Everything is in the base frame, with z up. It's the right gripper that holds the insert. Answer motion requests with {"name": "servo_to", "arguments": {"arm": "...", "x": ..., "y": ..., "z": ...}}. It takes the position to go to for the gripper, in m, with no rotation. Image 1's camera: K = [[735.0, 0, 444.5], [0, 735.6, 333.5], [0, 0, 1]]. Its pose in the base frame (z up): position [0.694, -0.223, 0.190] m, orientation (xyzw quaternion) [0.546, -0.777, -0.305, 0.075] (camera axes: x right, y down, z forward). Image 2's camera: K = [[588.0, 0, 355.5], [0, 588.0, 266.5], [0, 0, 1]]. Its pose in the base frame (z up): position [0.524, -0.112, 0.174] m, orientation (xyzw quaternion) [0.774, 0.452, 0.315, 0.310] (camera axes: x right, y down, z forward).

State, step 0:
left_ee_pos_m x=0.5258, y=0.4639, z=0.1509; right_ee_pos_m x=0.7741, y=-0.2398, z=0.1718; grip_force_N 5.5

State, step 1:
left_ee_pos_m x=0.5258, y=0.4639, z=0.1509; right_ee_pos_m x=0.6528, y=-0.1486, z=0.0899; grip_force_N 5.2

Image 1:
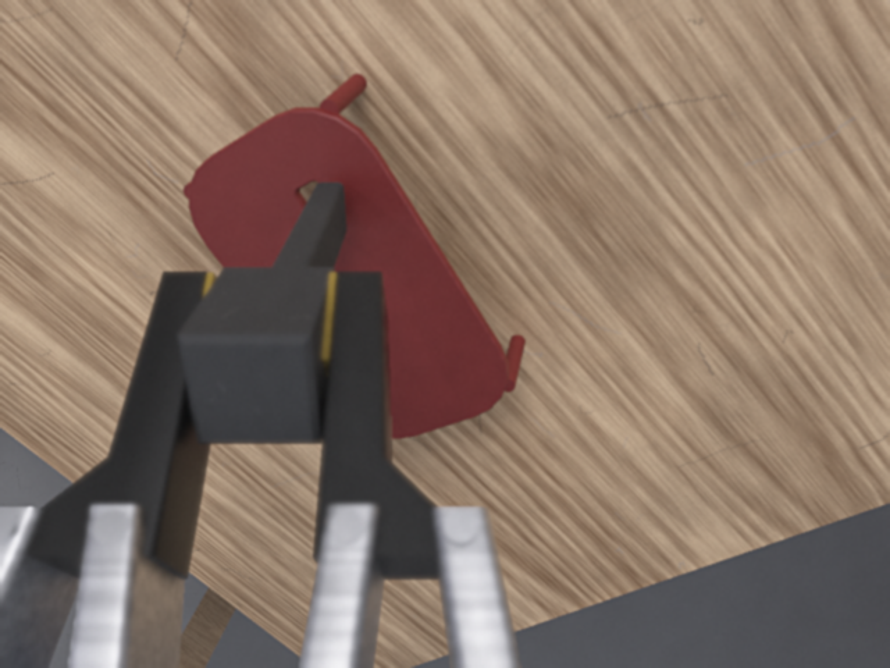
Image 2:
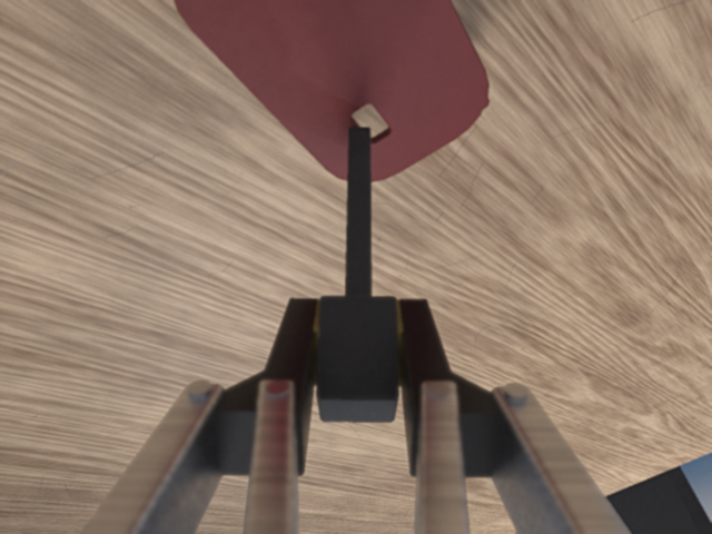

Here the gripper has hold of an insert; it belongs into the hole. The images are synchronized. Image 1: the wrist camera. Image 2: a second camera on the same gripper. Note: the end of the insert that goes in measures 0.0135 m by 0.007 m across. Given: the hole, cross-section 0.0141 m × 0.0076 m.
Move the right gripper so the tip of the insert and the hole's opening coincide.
{"name": "servo_to", "arguments": {"arm": "right", "x": 0.6523, "y": -0.1433, "z": 0.0863}}

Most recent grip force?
5.2 N
